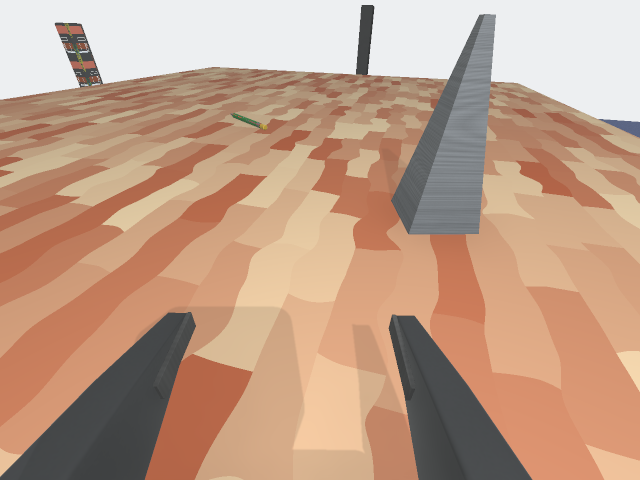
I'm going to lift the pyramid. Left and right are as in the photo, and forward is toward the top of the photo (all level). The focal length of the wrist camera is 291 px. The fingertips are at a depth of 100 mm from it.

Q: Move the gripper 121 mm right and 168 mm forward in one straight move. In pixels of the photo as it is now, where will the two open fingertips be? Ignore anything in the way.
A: (415, 156) and (496, 158)

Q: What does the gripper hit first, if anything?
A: The pyramid

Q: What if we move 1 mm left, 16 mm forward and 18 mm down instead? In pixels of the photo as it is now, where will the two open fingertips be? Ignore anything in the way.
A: (213, 315) and (372, 317)

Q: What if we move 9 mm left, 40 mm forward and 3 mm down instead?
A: (206, 253) and (351, 255)
